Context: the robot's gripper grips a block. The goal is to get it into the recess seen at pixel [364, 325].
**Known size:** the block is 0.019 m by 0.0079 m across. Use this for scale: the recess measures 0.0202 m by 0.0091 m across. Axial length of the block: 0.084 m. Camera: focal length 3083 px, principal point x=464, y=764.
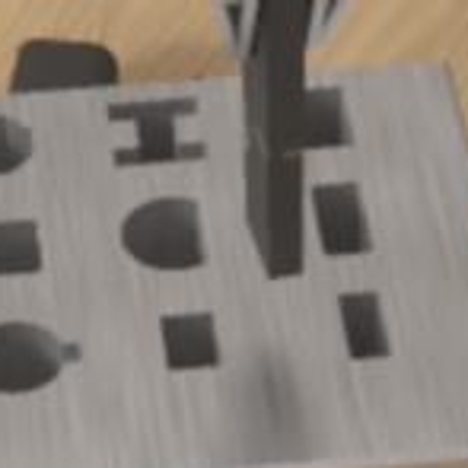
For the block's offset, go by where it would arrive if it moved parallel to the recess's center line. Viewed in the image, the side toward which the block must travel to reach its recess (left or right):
Right
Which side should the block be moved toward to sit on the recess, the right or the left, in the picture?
right
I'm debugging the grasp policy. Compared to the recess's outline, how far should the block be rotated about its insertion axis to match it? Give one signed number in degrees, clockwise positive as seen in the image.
7.9°
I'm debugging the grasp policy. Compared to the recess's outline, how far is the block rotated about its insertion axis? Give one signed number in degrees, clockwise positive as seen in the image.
-7.9°
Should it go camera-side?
Yes.
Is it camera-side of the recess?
No.
